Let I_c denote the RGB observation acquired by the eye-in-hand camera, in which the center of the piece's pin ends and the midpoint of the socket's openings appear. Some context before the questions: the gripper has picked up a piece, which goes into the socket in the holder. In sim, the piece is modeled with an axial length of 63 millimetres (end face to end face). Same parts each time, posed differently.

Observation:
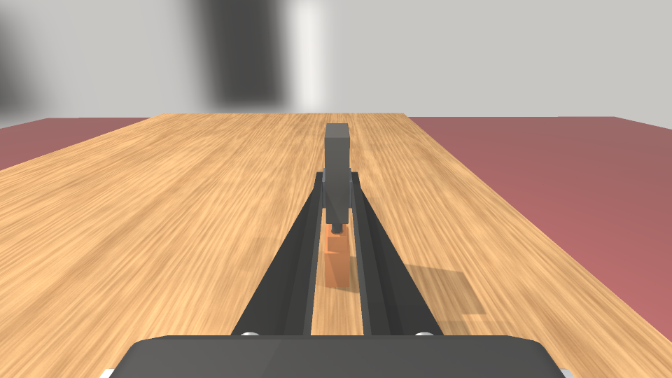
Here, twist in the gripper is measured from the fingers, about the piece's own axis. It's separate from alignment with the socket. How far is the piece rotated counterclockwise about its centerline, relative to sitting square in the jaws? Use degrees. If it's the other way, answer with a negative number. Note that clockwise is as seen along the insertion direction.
0
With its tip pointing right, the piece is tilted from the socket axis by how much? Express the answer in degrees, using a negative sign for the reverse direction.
0
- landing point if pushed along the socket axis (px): (337, 223)

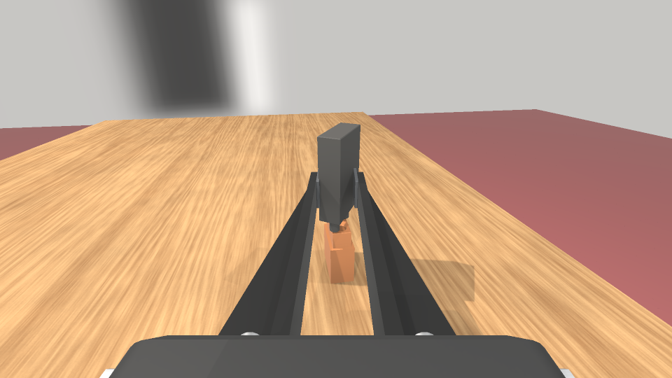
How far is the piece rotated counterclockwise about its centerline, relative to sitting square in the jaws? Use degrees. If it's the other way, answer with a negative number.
-22
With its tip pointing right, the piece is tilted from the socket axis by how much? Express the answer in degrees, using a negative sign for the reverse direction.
0
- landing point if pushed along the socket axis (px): (339, 225)

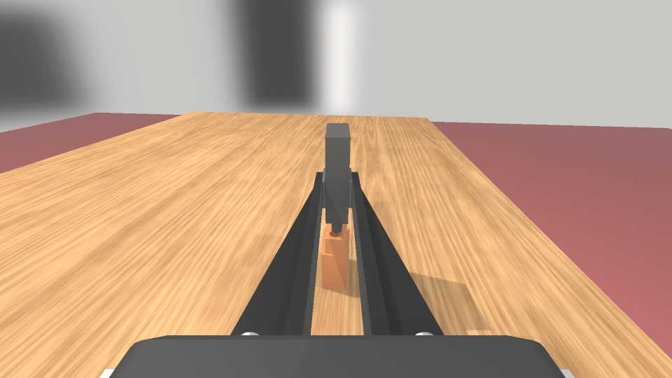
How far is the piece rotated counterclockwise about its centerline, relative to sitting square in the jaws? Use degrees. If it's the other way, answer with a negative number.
0
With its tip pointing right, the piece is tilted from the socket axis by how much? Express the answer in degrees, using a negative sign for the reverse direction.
0
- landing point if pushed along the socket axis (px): (336, 226)

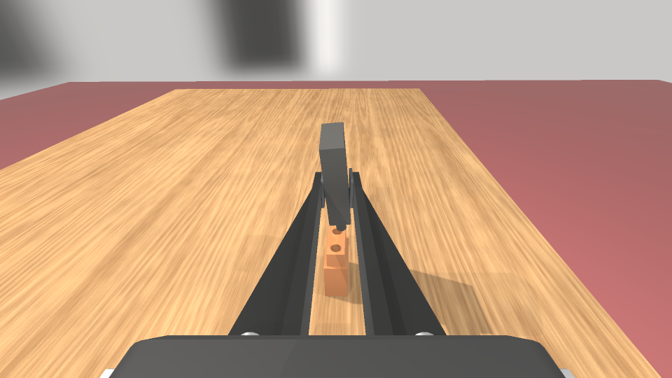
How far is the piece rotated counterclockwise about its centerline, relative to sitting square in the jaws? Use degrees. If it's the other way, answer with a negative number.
0
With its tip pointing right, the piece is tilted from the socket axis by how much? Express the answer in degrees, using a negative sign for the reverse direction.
4
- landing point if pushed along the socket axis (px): (341, 234)

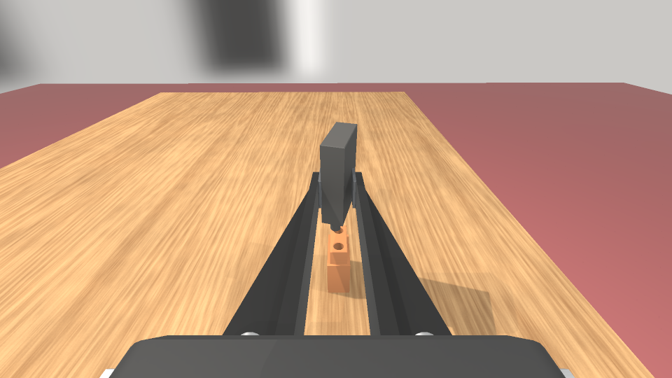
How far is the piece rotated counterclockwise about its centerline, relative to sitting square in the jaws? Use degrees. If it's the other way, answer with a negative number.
-14
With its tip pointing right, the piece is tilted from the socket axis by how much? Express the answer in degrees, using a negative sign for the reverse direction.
-1
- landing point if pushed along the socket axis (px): (338, 241)

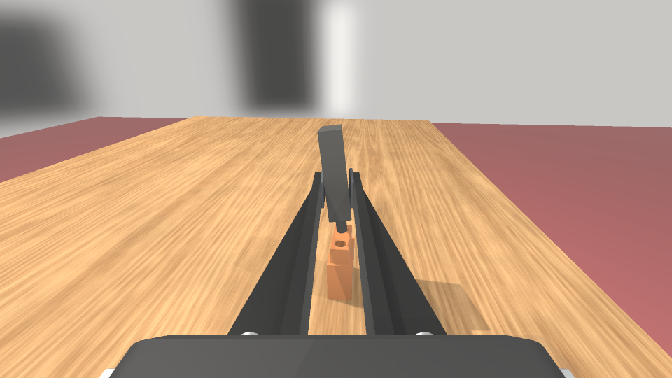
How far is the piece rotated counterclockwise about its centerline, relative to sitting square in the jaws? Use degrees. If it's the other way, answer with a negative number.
0
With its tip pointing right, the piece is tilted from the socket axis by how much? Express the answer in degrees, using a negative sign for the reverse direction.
7
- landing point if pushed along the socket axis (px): (342, 236)

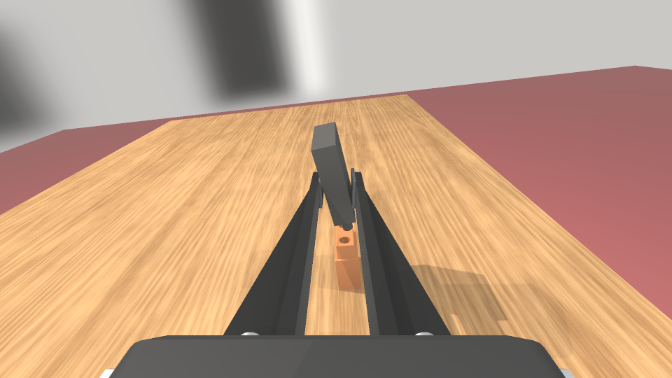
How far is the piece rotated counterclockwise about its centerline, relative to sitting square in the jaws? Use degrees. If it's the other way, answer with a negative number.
1
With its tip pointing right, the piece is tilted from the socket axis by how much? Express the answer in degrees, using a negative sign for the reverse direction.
7
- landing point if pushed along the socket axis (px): (349, 233)

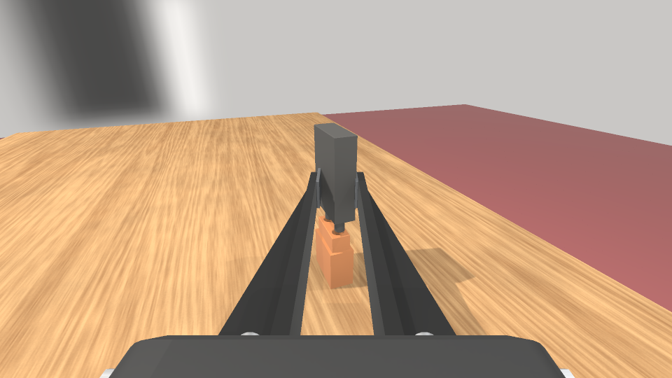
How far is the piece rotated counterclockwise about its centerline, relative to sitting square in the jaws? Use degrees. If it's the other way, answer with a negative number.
22
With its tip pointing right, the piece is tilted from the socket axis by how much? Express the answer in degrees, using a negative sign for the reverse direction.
0
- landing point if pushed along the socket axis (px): (334, 226)
